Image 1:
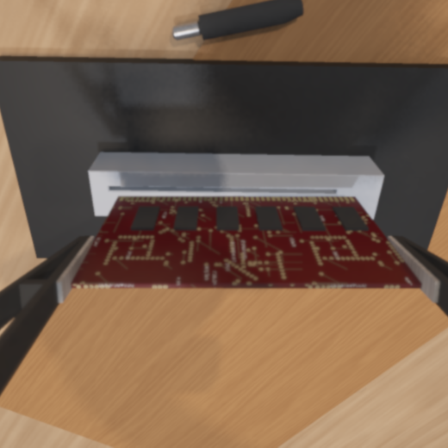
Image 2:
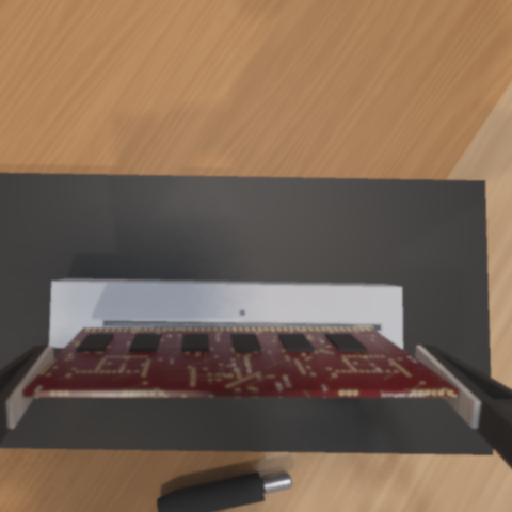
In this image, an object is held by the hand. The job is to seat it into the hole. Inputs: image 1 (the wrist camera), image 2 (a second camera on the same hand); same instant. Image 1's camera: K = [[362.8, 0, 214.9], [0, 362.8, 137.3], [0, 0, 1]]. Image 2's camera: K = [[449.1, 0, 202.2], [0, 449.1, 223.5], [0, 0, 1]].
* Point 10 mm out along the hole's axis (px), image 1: (223, 205)
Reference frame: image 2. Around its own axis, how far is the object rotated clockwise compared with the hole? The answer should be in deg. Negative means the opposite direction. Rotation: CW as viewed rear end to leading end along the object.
-0.9
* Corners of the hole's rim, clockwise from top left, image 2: (108, 320), (375, 324), (375, 330), (108, 326)
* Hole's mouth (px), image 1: (222, 190)
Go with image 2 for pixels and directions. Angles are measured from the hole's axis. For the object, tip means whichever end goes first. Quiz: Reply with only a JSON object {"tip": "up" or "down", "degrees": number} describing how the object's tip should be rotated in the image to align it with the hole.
{"tip": "down", "degrees": 6.3}
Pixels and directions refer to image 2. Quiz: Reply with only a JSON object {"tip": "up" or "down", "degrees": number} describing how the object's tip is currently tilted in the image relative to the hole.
{"tip": "up", "degrees": 6.3}
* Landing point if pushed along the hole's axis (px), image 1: (235, 189)
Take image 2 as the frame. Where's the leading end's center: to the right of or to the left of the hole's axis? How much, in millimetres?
Left, 5.1 mm
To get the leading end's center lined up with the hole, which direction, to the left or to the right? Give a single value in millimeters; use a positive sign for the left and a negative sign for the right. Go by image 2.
-5.1
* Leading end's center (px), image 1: (236, 197)
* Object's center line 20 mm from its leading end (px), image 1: (239, 225)
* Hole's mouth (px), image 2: (242, 325)
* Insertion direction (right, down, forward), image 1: [0.00, -0.42, 0.91]
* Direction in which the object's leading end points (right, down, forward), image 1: [0.00, -0.32, 0.95]
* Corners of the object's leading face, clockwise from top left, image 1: (124, 195), (348, 196), (348, 199), (124, 199)
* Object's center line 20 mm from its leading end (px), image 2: (232, 349)
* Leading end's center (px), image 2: (227, 329)
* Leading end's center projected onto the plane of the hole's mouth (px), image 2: (226, 327)
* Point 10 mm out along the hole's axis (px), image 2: (245, 330)
